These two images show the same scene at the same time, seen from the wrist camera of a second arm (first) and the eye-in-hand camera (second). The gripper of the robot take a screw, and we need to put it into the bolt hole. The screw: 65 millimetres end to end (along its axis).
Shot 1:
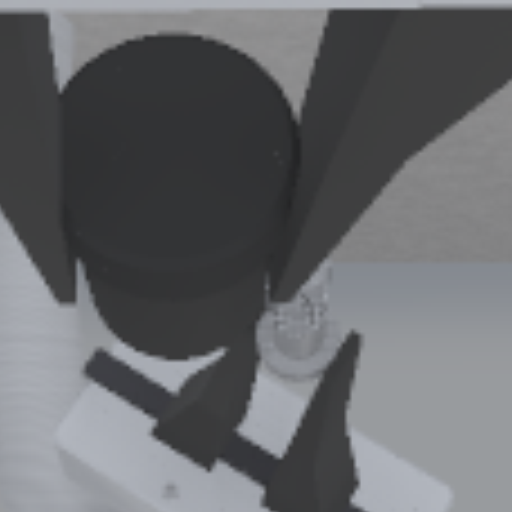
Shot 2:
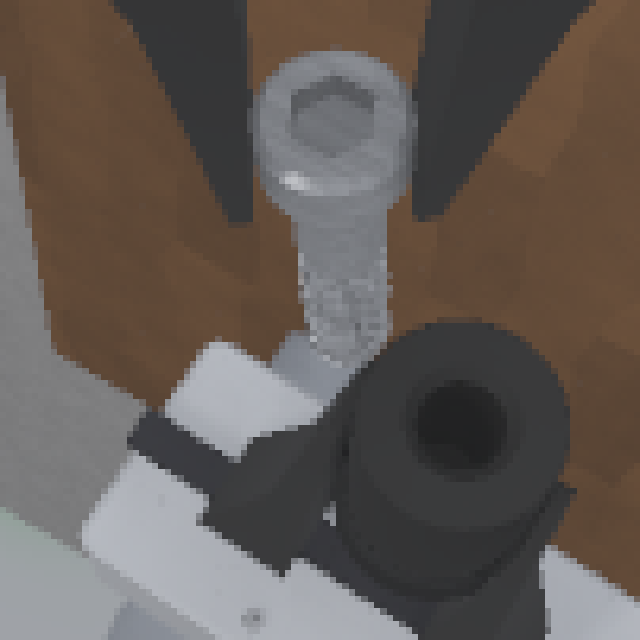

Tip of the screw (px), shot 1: [296, 260]
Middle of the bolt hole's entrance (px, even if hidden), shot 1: [177, 275]
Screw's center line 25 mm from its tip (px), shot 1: [297, 298]
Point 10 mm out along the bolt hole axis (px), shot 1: [178, 292]
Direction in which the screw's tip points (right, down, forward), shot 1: [-0.14, -0.24, -0.96]
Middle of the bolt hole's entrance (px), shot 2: [463, 421]
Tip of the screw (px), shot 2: [347, 330]
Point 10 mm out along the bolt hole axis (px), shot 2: [470, 403]
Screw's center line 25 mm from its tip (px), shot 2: [342, 261]
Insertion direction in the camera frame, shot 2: [-0.01, 0.35, 0.94]
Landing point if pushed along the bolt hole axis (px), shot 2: [347, 332]
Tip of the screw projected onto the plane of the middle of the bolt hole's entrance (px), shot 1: [296, 259]
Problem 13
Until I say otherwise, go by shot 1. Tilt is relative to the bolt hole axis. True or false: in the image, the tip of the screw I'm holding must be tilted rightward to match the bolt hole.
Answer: True
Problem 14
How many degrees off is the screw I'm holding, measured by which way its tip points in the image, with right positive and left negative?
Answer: -4.8°
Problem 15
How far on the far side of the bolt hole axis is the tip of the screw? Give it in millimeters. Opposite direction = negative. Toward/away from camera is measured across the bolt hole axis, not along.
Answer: 5
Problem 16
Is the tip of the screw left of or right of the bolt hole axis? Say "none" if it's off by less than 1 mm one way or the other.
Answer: Right
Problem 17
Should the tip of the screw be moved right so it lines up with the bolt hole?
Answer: No
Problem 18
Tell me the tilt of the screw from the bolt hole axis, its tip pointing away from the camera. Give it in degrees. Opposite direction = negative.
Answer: -1.7
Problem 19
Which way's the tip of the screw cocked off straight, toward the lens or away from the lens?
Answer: Toward
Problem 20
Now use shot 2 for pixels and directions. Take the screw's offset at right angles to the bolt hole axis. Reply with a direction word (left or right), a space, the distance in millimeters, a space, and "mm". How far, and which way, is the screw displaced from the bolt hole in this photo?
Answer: left 19 mm
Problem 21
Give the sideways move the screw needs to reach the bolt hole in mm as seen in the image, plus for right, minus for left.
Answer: +19 mm
